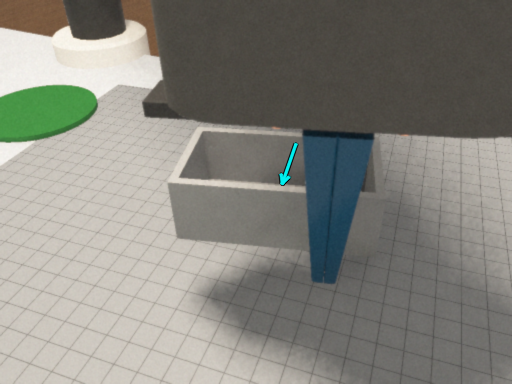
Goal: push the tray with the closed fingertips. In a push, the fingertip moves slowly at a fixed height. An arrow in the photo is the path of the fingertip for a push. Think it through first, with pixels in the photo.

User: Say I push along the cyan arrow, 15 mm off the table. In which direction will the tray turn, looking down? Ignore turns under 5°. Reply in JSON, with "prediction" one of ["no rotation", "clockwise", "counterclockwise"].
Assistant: Center of mass: (279, 192)
Path: (295, 144) to (282, 183)
The line of the push goes through the center of mass.
That leaves almost no lever to turn it.
Answer: {"prediction": "no rotation"}
